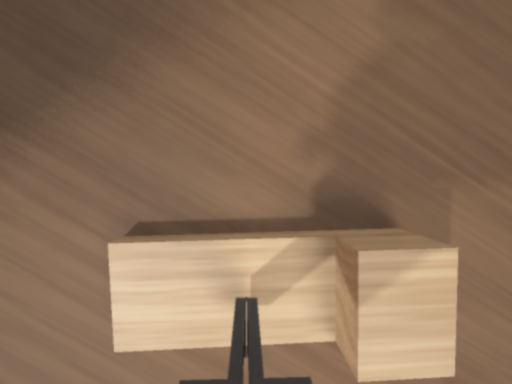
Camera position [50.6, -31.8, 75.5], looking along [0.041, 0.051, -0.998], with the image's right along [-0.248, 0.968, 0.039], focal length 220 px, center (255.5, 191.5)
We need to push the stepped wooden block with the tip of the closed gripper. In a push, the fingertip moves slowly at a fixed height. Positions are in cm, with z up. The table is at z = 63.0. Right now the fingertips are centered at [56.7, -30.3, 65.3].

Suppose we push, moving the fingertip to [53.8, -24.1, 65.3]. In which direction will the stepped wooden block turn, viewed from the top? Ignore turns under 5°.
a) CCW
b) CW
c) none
c

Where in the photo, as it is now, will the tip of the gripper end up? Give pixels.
[384, 284]

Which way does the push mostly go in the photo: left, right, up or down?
right

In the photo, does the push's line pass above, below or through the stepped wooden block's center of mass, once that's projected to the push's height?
Through it

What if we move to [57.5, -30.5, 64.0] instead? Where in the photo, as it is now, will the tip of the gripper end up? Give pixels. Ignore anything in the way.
[239, 310]

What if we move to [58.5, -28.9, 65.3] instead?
[265, 354]
